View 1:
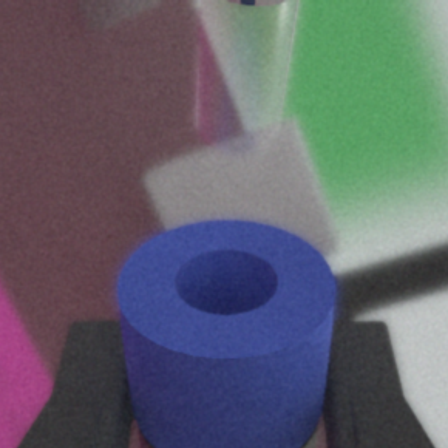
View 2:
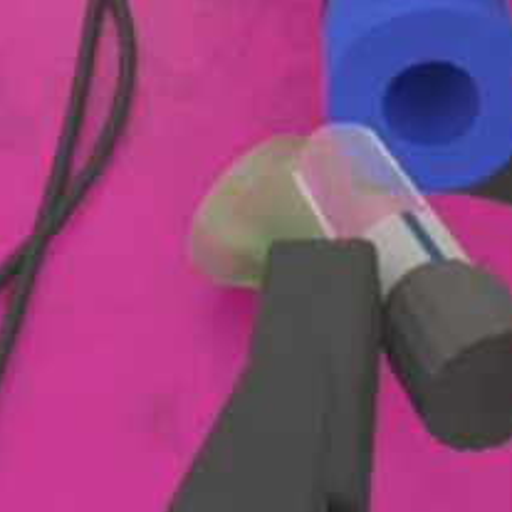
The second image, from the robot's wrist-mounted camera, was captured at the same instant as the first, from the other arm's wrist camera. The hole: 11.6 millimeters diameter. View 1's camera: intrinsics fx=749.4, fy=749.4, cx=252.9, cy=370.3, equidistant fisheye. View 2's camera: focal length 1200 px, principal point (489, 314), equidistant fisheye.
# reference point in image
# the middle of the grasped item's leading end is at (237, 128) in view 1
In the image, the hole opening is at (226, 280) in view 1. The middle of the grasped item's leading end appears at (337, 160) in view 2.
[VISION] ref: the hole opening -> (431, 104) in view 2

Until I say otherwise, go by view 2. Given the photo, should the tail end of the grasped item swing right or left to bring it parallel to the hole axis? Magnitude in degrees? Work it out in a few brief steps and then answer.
Tip at (337, 160)
30 mm back along its center line: (440, 316)
If it were straight, that would be at (350, 346)
The difference has a component of 94.1 px right
At about 11.56 px/mm, that's 94.1 / 11.56 = 8.1 mm
Its tail end leans asin(8.1 / 30) = 16° that way, so its tip points left
=> 16 deg left
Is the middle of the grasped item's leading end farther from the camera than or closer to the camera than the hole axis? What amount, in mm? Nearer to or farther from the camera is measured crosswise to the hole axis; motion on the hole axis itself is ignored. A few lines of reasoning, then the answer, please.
View 2: tip at (337, 160), hole at (431, 104)
View 1: tip at (237, 128), hole at (226, 280)
Let g be the gap along the axis, d the offset away from view 2's camera, and s the offset to the right in view 2
s ≈ -11.2 mm
In view 2 it looks 3.8 mm out along the axis: 0.5 g + 0.86 d + 0.07 s = 3.8
In view 1 it looks 17.4 mm out along the axis: 0.78 g - 0.06 d - 0.63 s = 17.4
Solving: g = 13.1 mm, d = -2.3 mm
=> 2.3 mm closer
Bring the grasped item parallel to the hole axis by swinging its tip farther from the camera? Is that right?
No
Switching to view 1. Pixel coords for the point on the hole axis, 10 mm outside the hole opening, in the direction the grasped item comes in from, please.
(225, 205)
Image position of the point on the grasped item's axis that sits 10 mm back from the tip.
(243, 59)
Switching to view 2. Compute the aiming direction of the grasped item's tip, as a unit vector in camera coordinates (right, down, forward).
[-0.40, -0.55, 0.73]
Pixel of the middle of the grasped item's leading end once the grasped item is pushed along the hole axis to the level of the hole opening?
(333, 99)
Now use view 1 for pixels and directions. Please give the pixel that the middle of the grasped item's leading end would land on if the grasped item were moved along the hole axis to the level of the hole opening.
(236, 222)
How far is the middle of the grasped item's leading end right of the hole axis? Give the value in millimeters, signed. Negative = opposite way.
1.2
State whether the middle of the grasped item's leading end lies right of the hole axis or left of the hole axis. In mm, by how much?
1.2 mm right
